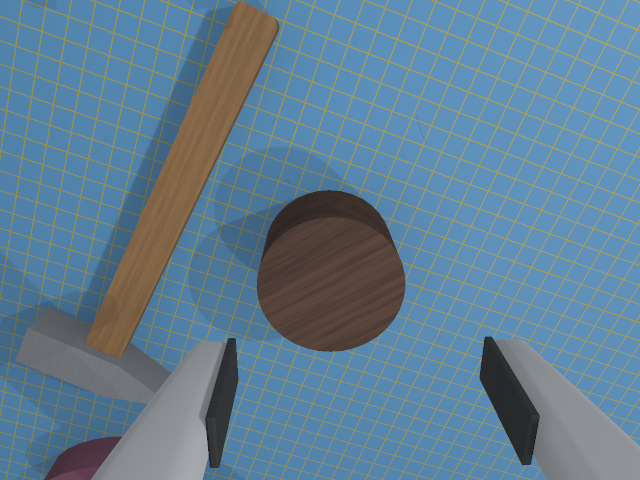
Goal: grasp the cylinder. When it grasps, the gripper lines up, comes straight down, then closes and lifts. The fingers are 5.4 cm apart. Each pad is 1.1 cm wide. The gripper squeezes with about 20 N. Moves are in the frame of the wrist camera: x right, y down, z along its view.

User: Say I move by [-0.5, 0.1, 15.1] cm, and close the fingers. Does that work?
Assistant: No

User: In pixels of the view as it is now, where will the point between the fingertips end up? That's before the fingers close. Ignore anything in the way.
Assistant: [326, 293]

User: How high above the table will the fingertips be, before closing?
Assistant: 1.1 cm

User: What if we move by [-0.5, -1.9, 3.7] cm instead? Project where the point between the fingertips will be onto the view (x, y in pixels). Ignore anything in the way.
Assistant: [333, 263]

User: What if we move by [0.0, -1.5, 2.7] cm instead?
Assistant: [352, 280]

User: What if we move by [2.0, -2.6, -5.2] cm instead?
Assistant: [555, 236]

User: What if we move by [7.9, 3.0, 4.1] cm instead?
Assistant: [612, 426]
